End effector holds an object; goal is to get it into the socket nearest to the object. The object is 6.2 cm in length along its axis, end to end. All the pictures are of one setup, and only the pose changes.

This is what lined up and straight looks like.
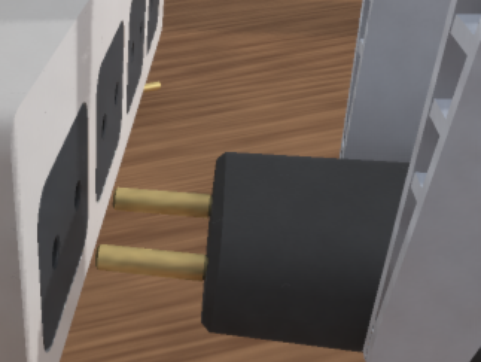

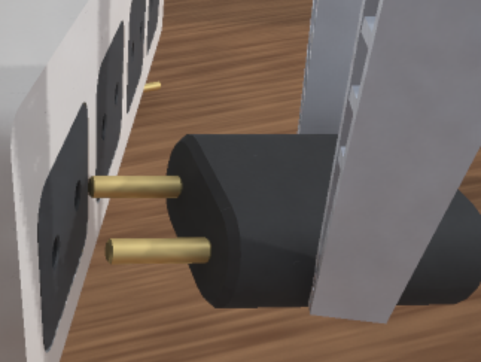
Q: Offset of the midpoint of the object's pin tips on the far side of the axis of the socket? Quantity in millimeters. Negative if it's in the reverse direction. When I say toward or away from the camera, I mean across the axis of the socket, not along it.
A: 2.0
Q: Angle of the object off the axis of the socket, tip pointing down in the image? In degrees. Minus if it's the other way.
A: 6
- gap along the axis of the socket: 5.1 mm

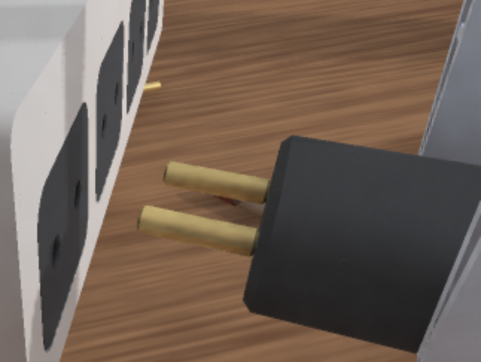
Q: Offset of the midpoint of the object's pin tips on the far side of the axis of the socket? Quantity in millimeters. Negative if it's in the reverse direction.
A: -4.1
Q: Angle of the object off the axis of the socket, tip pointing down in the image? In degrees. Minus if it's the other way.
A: -7
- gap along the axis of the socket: 14.9 mm

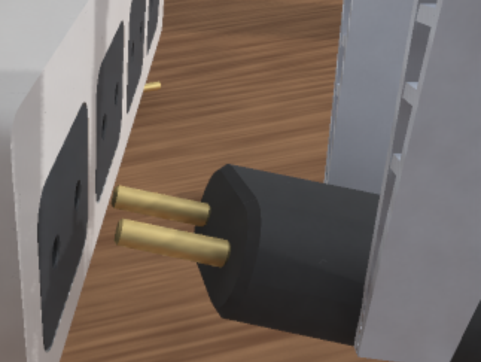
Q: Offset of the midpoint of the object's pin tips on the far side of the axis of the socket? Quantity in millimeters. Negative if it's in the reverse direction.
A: -3.4
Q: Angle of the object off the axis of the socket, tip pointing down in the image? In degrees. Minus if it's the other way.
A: -7
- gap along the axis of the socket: 8.7 mm
